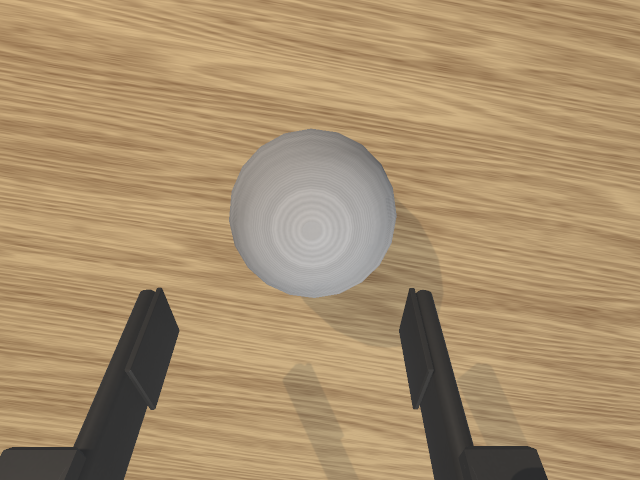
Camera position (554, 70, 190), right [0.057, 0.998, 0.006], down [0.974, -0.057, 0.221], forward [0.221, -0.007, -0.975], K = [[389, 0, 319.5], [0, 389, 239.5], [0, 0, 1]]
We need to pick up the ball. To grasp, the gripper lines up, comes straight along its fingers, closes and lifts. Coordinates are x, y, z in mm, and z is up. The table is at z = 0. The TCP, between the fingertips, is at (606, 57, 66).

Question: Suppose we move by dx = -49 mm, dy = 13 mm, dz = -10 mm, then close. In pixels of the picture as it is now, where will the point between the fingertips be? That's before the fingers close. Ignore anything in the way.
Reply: (316, 161)

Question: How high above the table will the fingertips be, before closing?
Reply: 56 mm

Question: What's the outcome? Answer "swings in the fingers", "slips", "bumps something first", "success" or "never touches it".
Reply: slips
